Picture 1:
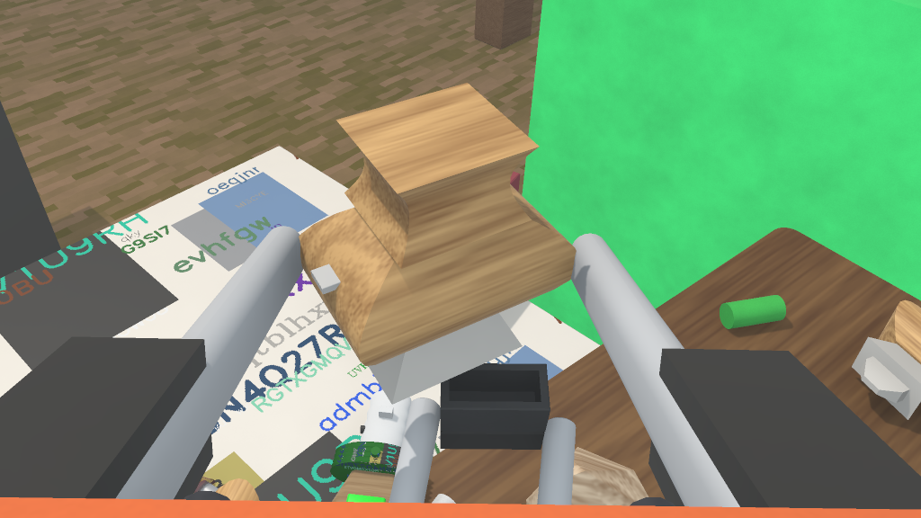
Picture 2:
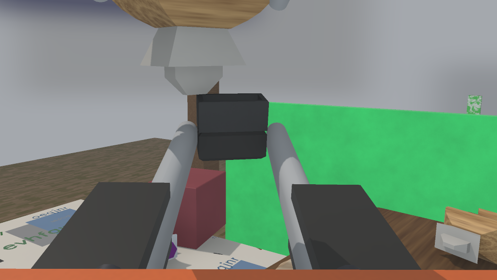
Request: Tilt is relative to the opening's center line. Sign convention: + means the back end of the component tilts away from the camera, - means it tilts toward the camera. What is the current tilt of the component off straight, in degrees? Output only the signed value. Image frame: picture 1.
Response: +9

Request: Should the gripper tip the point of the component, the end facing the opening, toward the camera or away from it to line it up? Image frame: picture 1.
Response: Away from it

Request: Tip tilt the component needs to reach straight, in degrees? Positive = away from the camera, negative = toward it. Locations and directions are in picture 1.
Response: +9°

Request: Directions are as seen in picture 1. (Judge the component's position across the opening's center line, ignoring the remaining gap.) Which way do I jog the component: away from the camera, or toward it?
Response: toward

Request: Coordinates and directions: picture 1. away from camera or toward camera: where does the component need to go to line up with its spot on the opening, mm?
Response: toward camera, 3 mm

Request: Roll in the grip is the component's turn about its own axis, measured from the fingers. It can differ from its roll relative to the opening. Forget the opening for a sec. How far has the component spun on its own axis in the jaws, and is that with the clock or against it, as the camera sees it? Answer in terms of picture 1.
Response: 30 degrees against the clock

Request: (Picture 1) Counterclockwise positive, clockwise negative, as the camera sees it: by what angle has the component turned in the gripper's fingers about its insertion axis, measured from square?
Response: 30°

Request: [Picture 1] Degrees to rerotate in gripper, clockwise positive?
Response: +30°

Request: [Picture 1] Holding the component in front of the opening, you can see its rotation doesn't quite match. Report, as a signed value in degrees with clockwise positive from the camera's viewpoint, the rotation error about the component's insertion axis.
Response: -30 degrees

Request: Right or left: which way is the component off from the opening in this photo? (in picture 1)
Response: It's off to the left.

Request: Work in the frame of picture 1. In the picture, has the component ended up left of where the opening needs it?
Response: Yes
